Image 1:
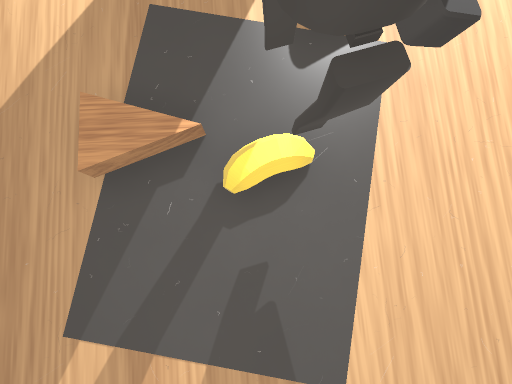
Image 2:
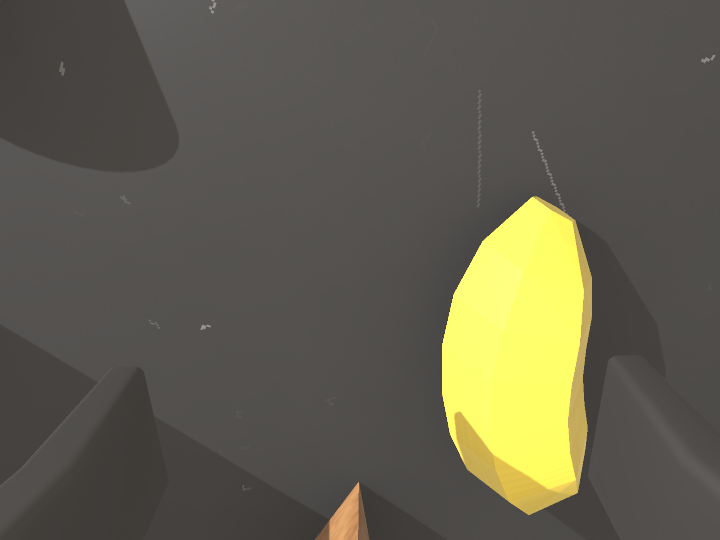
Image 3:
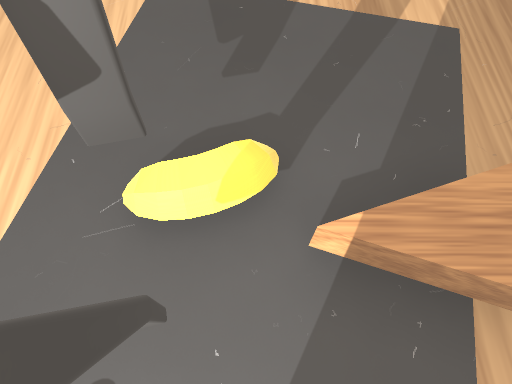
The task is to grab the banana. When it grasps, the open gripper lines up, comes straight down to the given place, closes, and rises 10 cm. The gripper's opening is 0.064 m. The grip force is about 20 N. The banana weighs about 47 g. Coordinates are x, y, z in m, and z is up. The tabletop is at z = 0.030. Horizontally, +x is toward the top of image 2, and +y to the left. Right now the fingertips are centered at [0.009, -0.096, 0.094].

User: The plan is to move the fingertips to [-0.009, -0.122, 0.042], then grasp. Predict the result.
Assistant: It's held firmly, and lifts cleanly.

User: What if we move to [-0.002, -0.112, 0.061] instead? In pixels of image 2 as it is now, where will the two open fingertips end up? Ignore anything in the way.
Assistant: [295, 364] and [604, 357]

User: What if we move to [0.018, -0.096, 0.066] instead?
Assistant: [201, 290] and [547, 281]

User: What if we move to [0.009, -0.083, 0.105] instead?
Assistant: [24, 487] and [526, 478]

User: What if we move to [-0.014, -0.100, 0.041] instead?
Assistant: [259, 360] and [514, 354]

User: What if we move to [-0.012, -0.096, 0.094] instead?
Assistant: [176, 531] and [574, 525]

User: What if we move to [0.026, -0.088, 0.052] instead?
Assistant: [175, 225] and [490, 216]
